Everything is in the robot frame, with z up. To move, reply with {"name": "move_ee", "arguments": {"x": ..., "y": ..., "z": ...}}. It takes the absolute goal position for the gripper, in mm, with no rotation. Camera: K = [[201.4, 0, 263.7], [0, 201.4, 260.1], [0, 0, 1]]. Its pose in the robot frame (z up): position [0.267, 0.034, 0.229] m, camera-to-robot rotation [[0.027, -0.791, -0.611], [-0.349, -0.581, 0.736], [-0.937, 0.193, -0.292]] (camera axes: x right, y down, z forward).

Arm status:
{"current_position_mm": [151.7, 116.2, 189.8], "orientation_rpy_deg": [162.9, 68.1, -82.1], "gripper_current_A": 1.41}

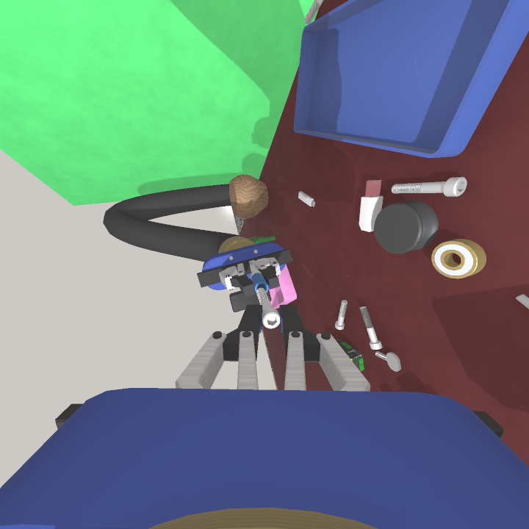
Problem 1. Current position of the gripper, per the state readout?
[151.7, 116.2, 189.8]
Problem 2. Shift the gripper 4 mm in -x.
{"name": "move_ee", "arguments": {"x": 147.7, "y": 116.2, "z": 189.8}}
